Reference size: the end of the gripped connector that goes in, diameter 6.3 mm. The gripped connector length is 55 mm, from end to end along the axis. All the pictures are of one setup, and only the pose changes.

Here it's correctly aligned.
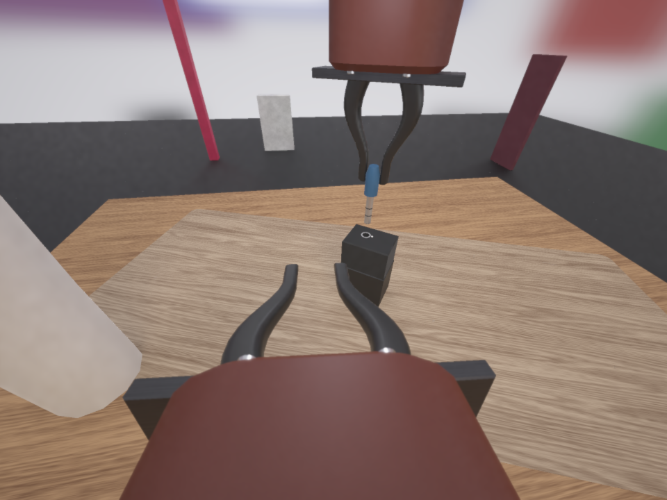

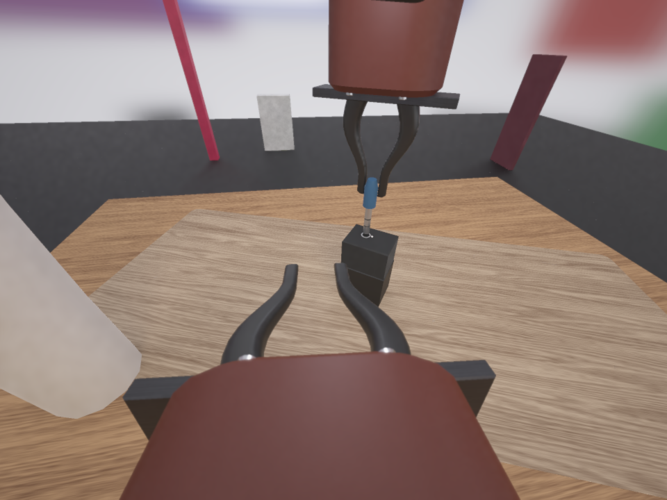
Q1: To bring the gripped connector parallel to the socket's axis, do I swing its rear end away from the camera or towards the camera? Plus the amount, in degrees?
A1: 0°
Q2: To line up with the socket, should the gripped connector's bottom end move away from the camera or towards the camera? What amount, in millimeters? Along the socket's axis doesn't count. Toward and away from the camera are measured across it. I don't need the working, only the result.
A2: 0.3 mm away
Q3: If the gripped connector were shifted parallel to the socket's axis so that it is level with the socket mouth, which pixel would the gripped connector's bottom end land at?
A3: (365, 235)
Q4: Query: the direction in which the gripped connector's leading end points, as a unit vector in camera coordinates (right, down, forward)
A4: [-0.01, 0.77, 0.63]

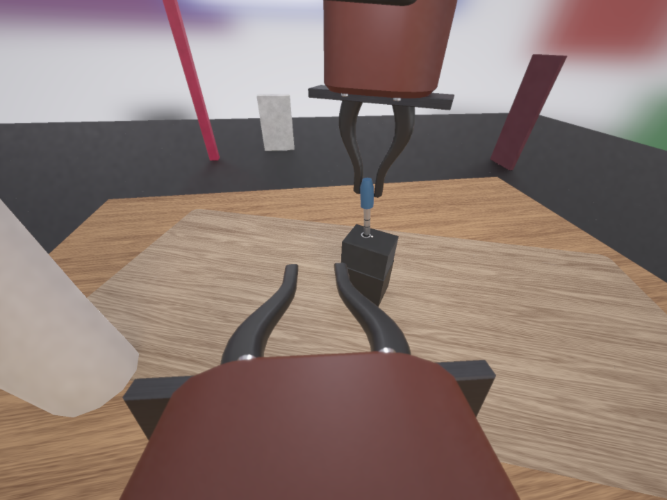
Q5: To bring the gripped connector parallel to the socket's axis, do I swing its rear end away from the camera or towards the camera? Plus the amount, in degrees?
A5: 1° towards
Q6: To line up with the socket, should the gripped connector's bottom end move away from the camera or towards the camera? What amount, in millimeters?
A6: 0.7 mm away
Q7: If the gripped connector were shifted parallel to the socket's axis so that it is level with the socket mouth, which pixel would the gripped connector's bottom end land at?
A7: (366, 235)
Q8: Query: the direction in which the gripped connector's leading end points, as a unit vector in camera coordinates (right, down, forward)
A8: [0.08, 0.79, 0.61]

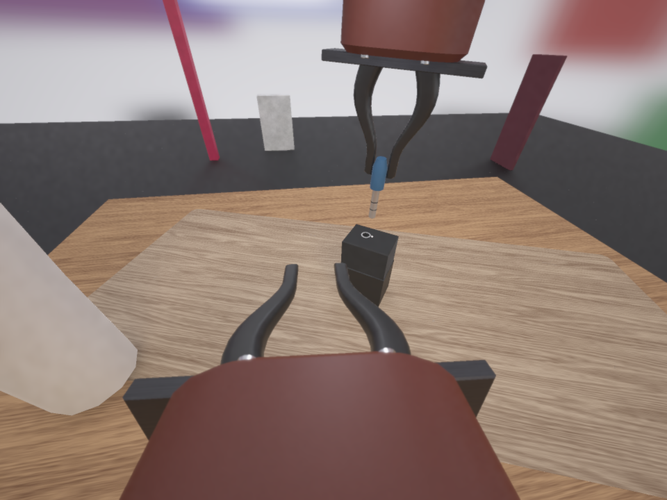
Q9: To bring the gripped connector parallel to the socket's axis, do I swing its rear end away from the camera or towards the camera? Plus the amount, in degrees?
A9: 3° away
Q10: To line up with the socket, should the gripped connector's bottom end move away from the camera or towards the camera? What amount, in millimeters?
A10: 1.5 mm away
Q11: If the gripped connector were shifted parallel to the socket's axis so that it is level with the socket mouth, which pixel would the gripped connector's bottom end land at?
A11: (369, 236)
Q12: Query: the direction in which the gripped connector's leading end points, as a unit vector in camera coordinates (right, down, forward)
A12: [-0.04, 0.74, 0.67]

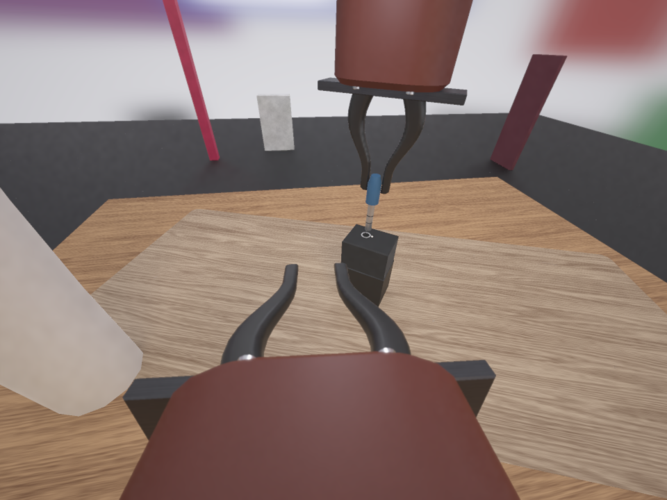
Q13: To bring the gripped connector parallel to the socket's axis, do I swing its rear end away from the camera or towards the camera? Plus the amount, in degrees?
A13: 0°
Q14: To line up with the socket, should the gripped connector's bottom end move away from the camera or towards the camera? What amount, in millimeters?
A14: 0.8 mm towards
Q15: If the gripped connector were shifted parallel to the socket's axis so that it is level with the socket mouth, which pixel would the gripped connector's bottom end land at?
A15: (367, 234)
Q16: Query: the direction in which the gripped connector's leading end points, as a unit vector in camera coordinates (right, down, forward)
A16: [-0.03, 0.77, 0.64]

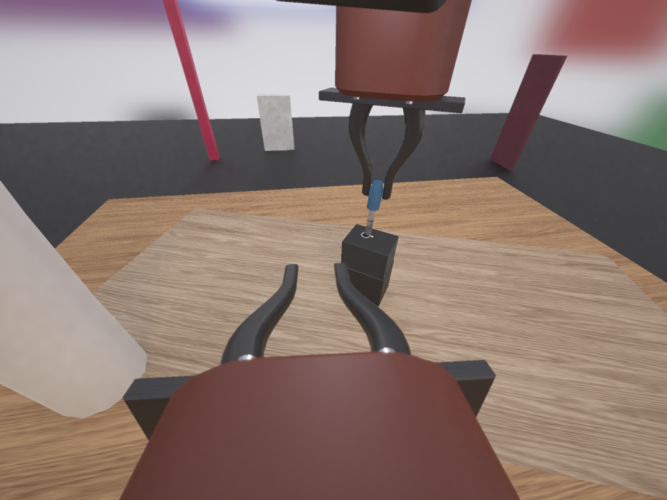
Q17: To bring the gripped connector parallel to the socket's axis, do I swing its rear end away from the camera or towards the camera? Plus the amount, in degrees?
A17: 1° away
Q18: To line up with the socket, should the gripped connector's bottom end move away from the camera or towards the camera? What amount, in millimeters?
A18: 1.7 mm towards
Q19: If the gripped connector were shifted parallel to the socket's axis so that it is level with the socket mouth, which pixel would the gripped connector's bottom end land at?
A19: (367, 234)
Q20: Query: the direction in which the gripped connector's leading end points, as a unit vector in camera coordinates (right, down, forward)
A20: [-0.07, 0.75, 0.65]

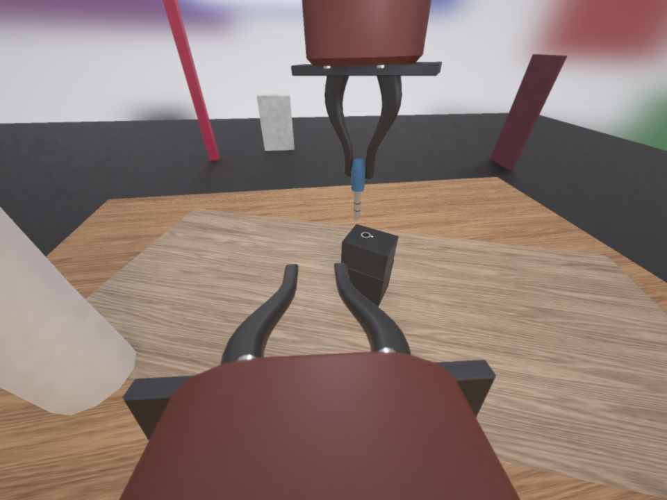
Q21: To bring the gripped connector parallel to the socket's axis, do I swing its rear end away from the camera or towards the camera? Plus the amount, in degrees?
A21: 1° towards
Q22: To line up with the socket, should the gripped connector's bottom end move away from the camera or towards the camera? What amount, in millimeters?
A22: 1.9 mm towards
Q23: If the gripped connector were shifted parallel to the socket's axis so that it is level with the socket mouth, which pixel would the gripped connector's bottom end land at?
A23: (355, 232)
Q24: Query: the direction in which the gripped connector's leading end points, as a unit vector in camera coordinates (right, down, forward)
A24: [0.03, 0.78, 0.62]

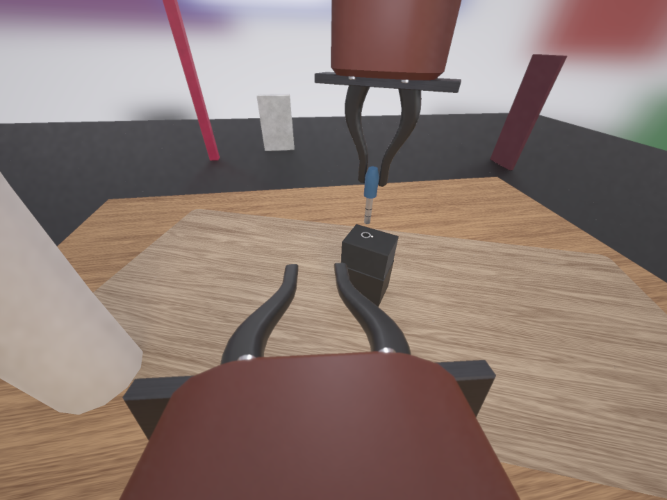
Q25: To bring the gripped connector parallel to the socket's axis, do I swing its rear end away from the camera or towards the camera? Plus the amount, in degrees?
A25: 1° away
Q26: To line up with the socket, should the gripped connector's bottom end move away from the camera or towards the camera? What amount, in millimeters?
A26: 6.1 mm towards
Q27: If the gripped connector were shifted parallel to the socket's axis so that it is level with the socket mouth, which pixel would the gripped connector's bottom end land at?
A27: (366, 231)
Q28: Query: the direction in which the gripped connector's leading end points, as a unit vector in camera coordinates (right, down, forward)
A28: [-0.01, 0.76, 0.65]
